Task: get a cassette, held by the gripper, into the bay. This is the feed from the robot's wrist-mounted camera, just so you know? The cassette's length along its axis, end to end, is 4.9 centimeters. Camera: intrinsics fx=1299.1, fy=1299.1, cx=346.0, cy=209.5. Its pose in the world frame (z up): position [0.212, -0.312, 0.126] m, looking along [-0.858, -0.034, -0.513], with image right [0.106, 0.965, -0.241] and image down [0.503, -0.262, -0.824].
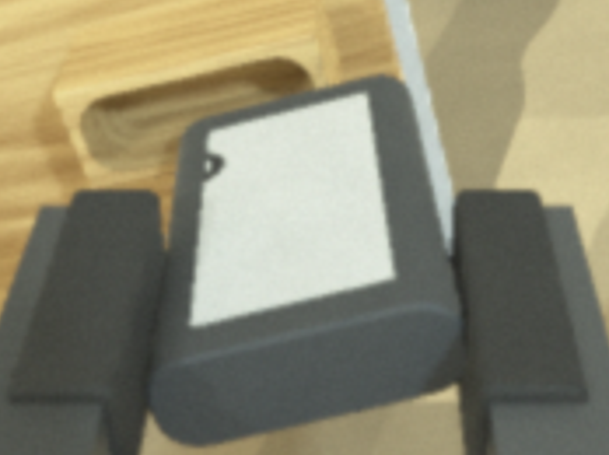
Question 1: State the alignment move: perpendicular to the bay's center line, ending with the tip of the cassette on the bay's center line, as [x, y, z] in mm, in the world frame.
[-1.1, -11.5, 3.5]
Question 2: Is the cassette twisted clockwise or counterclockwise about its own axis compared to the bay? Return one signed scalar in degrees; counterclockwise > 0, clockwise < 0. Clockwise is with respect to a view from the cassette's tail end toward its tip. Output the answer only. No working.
0
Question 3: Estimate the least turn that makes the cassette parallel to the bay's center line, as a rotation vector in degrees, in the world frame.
[0, 2, -3]
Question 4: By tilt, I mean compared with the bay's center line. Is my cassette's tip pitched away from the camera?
Yes.
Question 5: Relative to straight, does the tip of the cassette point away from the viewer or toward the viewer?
away
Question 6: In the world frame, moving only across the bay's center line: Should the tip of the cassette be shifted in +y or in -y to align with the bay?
-y
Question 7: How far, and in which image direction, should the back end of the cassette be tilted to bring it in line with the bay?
2° to the left
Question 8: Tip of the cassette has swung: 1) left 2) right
1
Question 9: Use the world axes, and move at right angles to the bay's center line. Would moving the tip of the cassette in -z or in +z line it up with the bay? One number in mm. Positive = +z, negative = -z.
3.5
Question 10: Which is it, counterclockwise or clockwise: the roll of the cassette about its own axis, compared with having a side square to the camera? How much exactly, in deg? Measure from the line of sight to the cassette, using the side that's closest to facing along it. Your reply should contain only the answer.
Counterclockwise, 13 degrees
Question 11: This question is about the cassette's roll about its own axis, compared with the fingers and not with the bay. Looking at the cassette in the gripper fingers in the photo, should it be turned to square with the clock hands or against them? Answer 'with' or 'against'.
with
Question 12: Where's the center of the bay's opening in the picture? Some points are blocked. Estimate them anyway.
(199, 116)
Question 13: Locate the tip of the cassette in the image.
(298, 131)
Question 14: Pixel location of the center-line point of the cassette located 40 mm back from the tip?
(305, 319)
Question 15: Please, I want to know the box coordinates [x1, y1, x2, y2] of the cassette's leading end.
[185, 77, 411, 184]
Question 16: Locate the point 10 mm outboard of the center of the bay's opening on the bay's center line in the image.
(191, 156)
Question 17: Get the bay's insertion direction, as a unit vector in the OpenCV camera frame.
[-0.01, -0.53, 0.85]
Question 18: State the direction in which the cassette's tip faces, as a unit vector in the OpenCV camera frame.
[-0.05, -0.49, 0.87]
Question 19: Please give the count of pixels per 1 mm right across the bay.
8.3
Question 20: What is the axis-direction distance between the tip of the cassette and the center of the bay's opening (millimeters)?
3.0 mm
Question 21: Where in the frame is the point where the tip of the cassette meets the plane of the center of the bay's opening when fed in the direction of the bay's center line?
(298, 120)
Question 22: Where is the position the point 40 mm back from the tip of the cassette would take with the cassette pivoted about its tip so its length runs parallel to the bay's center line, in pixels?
(289, 334)
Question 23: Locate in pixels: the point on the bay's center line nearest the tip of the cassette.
(196, 127)
